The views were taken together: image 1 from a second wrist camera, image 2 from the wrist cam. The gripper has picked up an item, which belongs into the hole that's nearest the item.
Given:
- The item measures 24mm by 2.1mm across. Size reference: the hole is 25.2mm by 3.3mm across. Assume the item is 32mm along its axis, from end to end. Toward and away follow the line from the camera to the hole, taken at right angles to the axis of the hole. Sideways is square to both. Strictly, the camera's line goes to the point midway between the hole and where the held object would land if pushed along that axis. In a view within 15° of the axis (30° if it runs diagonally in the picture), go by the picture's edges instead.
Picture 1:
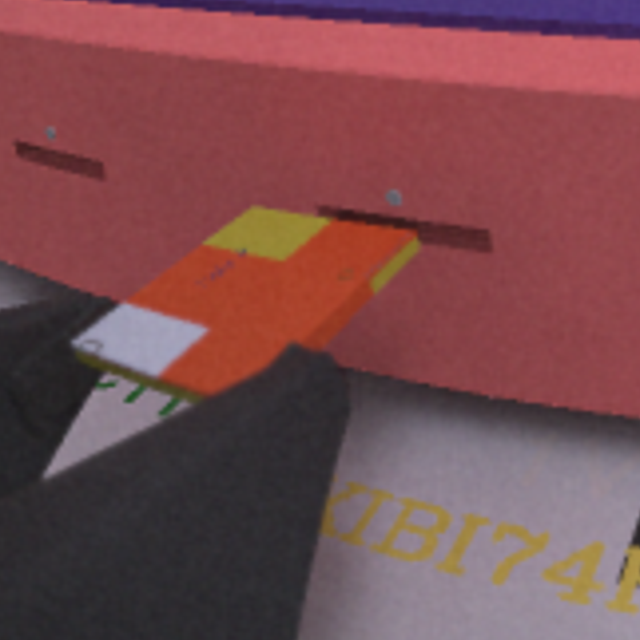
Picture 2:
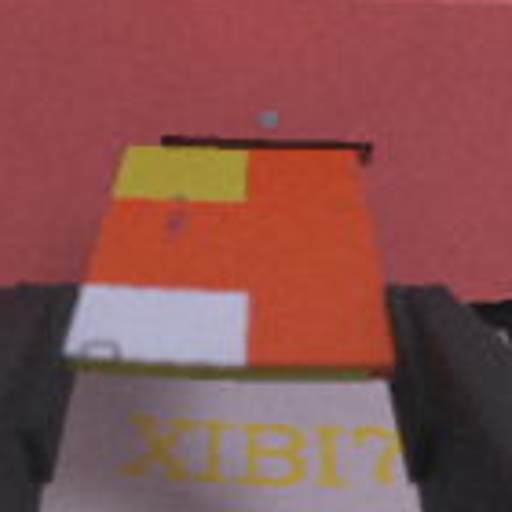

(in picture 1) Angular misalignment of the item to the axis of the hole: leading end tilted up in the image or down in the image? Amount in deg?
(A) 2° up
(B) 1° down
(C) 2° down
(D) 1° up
C
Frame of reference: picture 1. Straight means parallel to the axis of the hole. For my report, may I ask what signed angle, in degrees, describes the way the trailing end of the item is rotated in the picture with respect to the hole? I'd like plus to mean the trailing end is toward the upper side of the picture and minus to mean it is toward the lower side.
+2°
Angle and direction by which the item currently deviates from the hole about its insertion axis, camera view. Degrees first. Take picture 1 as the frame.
2° counterclockwise
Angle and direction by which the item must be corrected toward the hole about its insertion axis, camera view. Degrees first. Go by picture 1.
2° clockwise
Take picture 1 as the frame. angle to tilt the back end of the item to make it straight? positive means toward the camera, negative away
+2°
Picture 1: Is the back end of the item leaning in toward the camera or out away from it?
away
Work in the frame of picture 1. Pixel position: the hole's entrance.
(400, 229)
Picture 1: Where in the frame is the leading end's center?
(332, 226)
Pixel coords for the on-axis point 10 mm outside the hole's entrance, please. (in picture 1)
(361, 269)
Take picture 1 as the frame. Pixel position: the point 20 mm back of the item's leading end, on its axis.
(227, 316)
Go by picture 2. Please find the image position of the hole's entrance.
(266, 151)
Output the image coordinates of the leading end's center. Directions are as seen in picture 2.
(241, 157)
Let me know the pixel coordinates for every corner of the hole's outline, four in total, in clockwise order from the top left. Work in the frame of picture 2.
(160, 135), (373, 142), (370, 165), (159, 158)
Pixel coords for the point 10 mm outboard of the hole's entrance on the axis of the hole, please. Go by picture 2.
(270, 198)
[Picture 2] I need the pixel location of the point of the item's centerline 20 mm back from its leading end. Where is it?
(234, 274)
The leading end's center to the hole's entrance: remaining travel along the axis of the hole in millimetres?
9.5 mm
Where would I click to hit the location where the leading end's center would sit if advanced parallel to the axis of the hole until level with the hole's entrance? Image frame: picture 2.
(240, 115)
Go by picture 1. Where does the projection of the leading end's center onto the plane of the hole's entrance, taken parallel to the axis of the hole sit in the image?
(371, 191)
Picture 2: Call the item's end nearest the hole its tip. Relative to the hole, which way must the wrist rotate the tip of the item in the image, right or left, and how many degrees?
Left, 2 degrees
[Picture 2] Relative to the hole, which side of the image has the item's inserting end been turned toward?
Right
